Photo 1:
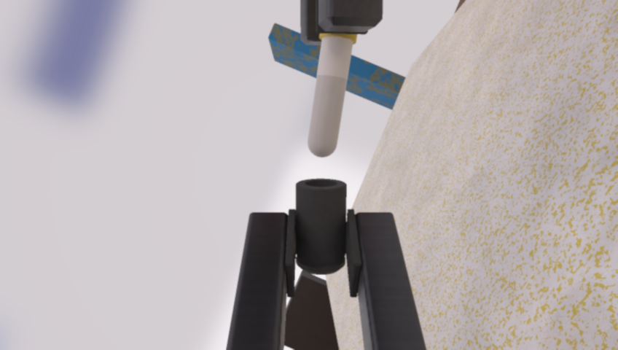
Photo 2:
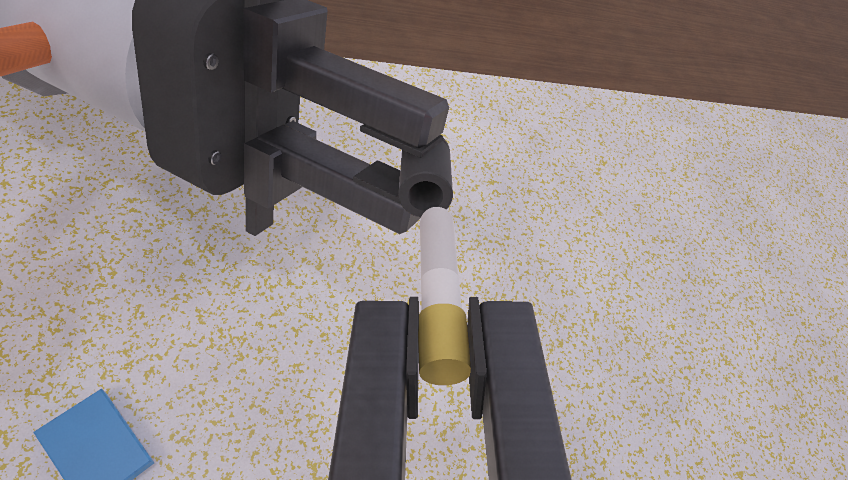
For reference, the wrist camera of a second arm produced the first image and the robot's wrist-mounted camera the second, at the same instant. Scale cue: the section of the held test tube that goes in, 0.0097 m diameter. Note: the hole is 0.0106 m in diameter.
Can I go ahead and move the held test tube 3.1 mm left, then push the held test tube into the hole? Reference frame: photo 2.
Not yet. Tilt the held test tube's back end 9° closer to the camera, pivoting on its tip. Then make that move, and push it straight in.
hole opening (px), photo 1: (321, 183)
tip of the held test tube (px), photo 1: (320, 157)
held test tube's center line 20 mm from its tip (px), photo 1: (329, 94)
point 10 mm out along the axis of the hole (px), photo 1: (321, 152)
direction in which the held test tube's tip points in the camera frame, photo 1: [-0.14, 0.98, 0.13]
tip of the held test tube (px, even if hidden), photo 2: (436, 212)
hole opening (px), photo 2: (425, 196)
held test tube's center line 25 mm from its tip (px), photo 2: (439, 279)
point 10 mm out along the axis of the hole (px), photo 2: (425, 215)
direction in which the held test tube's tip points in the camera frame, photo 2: [-0.02, -0.72, 0.69]
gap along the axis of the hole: 8.0 mm
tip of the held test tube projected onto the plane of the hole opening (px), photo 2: (435, 197)
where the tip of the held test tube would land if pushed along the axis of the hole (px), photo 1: (320, 181)

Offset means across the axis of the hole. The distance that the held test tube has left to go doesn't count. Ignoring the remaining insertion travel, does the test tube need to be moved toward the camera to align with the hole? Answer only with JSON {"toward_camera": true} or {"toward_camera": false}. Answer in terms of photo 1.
{"toward_camera": true}
